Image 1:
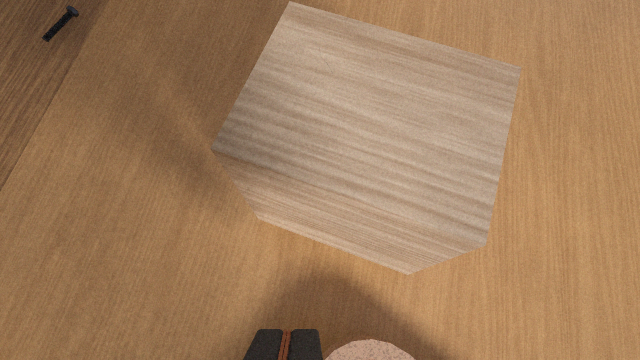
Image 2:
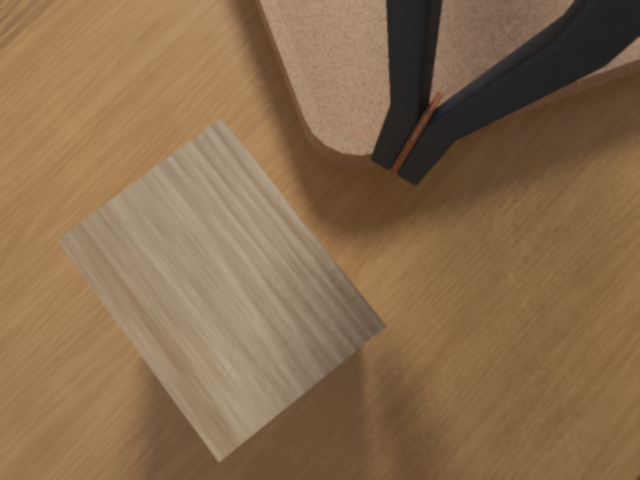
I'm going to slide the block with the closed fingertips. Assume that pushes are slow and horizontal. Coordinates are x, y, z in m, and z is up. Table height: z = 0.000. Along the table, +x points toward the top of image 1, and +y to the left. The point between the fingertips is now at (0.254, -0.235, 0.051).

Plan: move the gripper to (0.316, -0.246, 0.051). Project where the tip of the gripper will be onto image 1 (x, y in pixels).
(323, 165)

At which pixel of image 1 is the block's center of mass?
(358, 161)

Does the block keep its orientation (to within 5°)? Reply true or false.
false
